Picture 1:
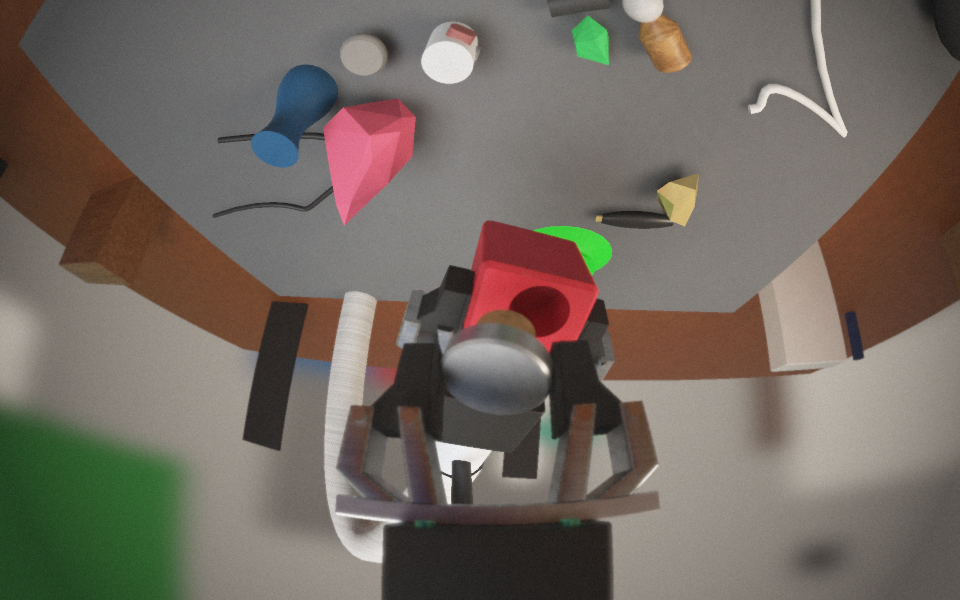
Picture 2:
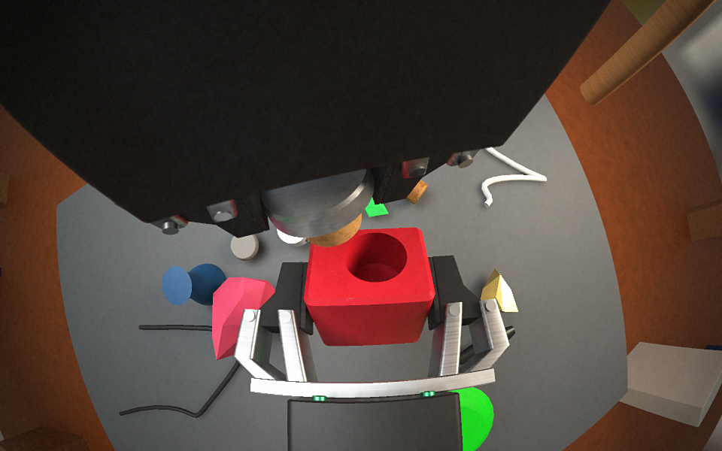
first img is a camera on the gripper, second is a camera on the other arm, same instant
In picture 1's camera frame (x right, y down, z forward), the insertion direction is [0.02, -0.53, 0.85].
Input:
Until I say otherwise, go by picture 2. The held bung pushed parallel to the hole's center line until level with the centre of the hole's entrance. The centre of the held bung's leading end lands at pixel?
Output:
(337, 255)
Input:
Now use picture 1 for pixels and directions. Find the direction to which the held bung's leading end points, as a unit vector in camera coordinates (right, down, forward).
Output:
[0.19, -0.58, 0.79]
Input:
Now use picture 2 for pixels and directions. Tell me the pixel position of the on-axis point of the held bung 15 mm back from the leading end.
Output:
(319, 192)
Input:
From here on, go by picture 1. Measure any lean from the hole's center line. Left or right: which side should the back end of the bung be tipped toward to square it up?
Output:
Right
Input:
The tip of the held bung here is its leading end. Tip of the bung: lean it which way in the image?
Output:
Left
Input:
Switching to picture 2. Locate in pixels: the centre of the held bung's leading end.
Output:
(332, 221)
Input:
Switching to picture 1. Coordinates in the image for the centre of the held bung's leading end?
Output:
(505, 333)
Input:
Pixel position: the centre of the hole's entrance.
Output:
(539, 312)
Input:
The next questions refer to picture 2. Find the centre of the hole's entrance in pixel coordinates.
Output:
(375, 255)
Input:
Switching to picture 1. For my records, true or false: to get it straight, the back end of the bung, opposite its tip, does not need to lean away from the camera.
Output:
True
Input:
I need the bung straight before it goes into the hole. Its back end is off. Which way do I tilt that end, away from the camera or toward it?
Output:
Toward the camera.
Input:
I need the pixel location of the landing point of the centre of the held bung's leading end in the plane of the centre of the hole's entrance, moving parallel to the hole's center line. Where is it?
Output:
(503, 303)
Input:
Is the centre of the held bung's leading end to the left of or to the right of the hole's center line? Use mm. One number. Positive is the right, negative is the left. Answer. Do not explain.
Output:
-13.7
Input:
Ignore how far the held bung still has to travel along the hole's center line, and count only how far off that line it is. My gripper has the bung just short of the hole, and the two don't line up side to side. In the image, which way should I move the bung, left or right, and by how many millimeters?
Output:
Right, 13.7 mm
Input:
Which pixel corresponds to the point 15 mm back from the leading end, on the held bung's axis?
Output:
(498, 364)
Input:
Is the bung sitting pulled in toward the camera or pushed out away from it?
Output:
Pulled in toward the camera, 6.7 mm.
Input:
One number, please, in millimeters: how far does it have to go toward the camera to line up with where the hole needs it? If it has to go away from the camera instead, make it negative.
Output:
-6.7 mm
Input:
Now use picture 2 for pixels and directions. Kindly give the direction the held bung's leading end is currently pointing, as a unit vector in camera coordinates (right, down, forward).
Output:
[0.19, 0.61, 0.77]
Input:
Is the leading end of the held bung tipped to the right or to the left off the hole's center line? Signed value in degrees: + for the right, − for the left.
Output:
9
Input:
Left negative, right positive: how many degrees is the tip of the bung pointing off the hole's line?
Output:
9°
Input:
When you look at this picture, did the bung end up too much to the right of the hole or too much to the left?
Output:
left
